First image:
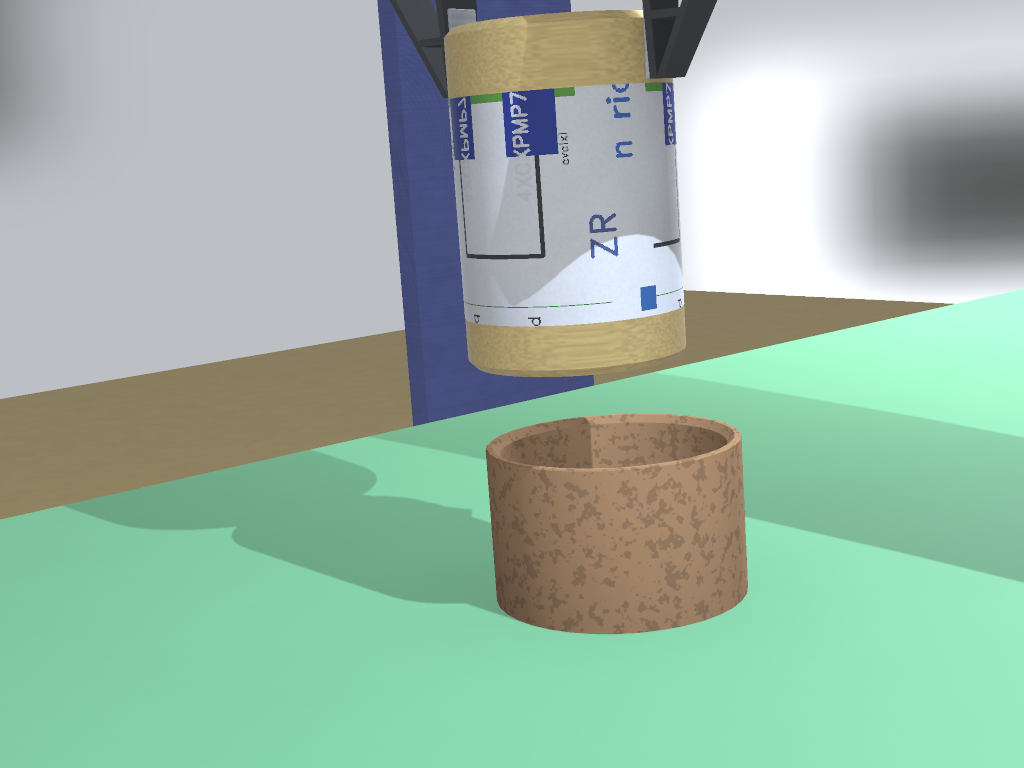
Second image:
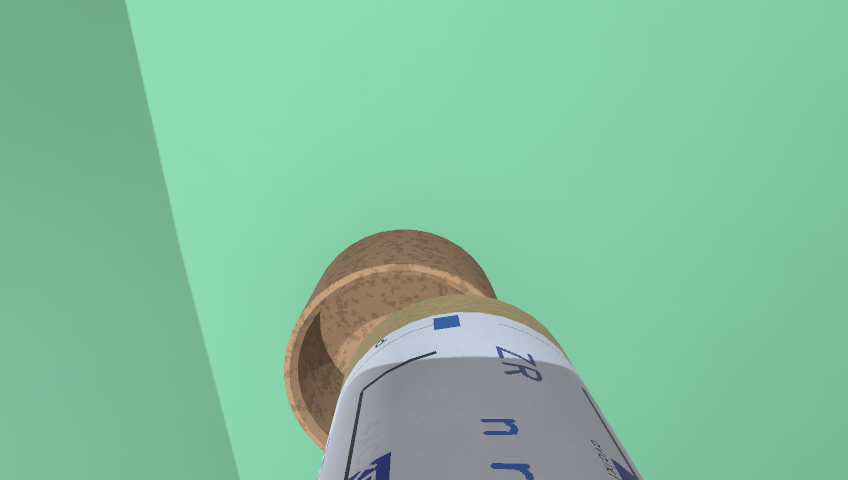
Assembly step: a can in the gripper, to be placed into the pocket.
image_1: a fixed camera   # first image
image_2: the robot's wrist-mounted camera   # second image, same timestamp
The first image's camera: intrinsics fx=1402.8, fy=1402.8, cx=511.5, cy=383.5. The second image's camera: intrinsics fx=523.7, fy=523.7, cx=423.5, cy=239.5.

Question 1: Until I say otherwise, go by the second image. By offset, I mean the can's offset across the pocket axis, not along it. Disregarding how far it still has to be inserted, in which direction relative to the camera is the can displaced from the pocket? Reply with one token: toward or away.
toward
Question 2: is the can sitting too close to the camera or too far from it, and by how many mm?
too close to the camera, 6.6 mm
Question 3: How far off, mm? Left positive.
-14.4 mm
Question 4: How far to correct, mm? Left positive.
14.4 mm
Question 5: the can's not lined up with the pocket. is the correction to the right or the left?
to the left
